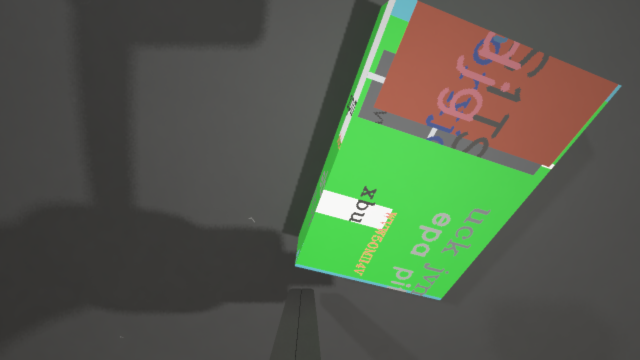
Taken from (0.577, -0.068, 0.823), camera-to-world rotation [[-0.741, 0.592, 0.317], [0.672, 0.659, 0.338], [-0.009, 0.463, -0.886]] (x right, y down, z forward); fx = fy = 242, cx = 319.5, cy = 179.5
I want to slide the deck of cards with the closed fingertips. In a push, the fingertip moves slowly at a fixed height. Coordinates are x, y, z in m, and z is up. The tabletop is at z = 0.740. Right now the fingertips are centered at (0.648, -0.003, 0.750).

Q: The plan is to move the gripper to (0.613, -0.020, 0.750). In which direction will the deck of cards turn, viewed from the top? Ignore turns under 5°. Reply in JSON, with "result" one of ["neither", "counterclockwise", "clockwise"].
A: {"result": "clockwise"}
